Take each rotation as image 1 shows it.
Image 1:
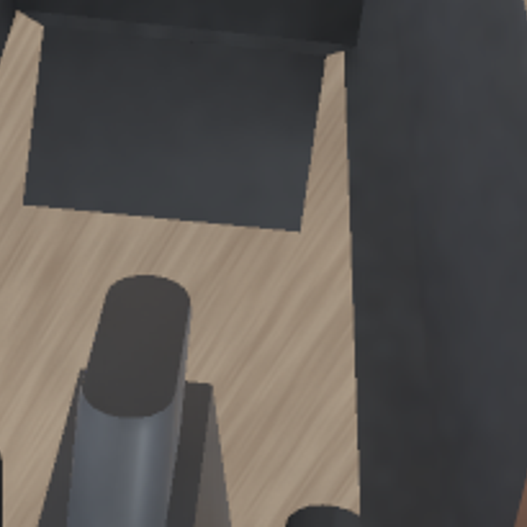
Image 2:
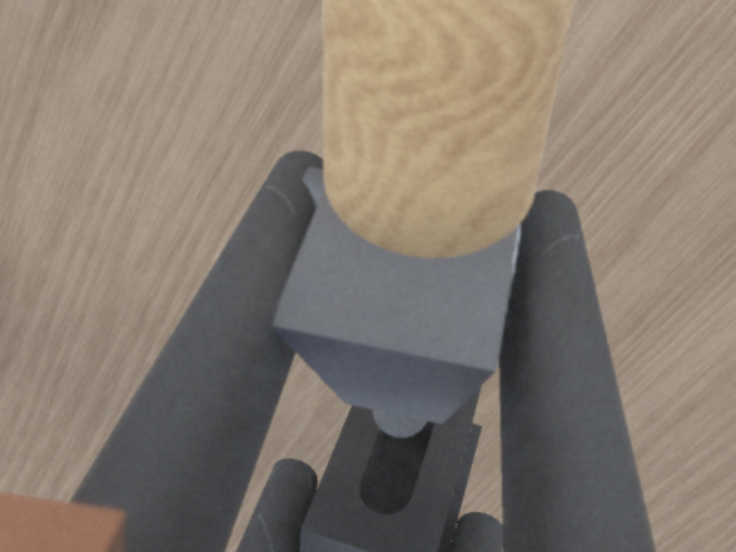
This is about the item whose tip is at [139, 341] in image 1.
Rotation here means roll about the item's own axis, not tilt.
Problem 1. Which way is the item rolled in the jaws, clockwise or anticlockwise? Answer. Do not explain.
Anticlockwise
